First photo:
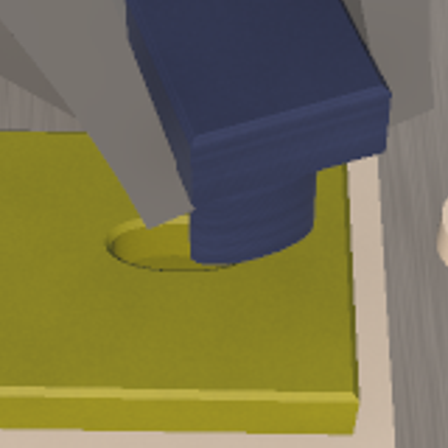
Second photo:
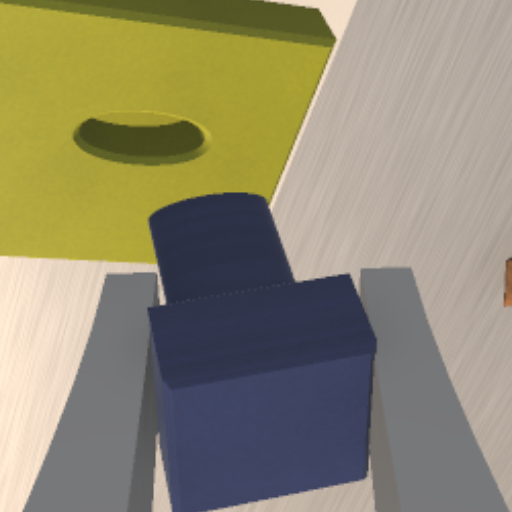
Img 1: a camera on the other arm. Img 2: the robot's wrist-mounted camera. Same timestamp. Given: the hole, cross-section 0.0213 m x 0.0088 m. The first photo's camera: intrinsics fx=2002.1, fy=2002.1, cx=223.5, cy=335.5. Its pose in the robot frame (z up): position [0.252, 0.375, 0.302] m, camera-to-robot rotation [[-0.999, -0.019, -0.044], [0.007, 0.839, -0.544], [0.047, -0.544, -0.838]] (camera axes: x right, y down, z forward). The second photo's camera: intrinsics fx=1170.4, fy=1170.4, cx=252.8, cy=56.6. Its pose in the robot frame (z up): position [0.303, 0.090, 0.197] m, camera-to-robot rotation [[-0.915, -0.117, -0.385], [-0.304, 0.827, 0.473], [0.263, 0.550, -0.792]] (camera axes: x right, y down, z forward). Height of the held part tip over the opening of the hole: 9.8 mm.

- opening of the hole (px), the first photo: (180, 243)
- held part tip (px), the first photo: (252, 239)
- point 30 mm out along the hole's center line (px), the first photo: (186, 119)
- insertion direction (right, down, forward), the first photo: [-0.05, 0.54, 0.84]
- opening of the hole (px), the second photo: (144, 138)
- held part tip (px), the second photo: (208, 211)
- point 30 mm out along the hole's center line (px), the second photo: (184, 268)
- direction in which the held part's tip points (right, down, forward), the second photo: [-0.22, -0.54, 0.81]
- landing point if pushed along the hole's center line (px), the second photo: (194, 172)
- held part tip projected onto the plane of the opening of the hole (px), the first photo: (248, 277)
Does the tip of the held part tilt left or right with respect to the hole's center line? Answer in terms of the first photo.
right
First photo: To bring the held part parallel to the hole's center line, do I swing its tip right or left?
left
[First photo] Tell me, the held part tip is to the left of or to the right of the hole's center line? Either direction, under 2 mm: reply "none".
right
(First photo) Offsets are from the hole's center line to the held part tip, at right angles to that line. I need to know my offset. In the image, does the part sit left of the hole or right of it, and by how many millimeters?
Right of it, 10.8 mm
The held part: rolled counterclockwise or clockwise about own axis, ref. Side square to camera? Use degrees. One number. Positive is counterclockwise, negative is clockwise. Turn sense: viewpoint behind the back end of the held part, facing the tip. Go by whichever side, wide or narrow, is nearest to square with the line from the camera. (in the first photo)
21
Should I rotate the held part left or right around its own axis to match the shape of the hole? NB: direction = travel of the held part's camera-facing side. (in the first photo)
left
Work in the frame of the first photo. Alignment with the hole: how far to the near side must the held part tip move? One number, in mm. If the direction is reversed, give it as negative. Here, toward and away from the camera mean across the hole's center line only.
-5.3
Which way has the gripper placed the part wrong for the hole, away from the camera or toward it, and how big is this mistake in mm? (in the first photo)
Toward the camera, 5.3 mm.
